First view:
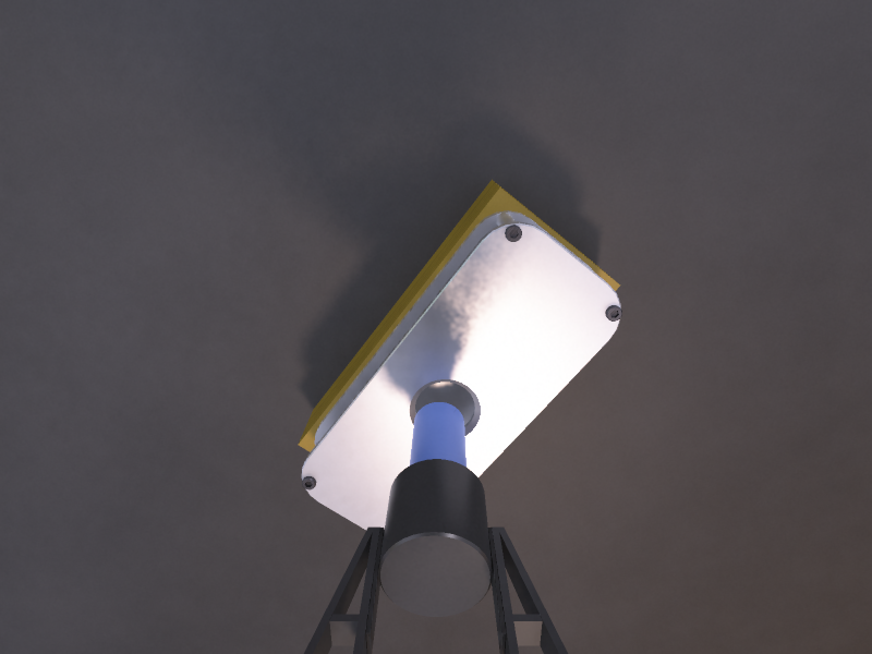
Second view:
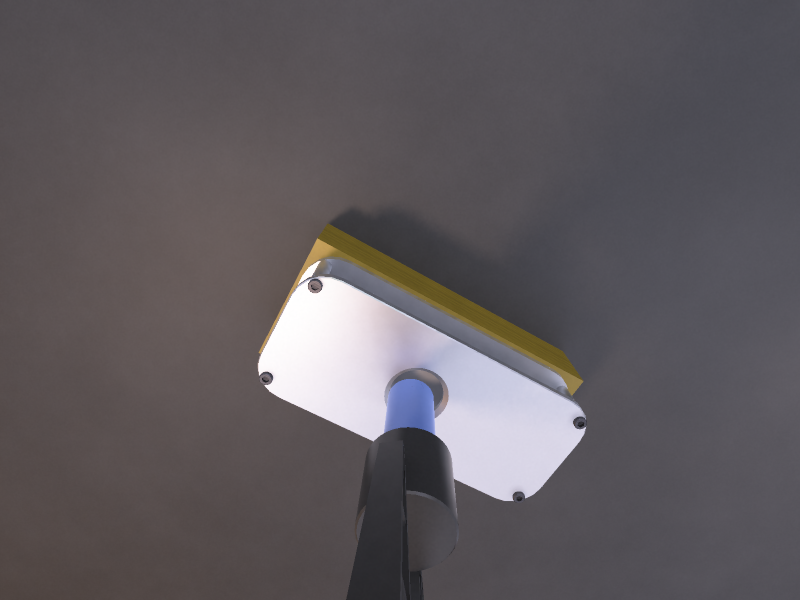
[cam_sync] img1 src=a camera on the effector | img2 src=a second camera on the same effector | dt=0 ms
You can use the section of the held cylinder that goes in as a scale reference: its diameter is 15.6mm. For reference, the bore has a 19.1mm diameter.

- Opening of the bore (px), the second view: (416, 396)
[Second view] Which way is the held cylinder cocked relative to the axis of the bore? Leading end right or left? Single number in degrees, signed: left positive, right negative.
-2
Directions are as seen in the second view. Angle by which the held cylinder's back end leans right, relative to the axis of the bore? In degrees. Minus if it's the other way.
-2
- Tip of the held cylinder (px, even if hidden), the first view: (439, 420)
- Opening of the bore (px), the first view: (445, 411)
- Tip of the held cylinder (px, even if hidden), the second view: (410, 396)
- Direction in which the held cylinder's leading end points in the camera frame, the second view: [0.04, -0.34, 0.94]
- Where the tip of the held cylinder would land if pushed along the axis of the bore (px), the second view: (410, 392)
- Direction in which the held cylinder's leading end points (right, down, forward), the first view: [0.02, -0.39, 0.92]
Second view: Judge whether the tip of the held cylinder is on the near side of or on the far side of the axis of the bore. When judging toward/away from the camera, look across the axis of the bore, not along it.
Near side
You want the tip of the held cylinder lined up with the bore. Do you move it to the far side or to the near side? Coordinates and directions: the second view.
Far side
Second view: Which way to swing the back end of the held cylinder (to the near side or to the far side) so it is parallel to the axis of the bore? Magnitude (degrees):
Far side, 1°
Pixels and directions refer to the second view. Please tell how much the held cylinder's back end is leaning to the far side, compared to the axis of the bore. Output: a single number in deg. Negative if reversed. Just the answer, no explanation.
-1
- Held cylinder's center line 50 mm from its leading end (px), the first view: (436, 542)
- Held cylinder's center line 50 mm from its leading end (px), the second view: (407, 502)
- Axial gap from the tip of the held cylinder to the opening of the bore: 2 mm
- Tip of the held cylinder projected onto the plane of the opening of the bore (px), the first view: (439, 416)
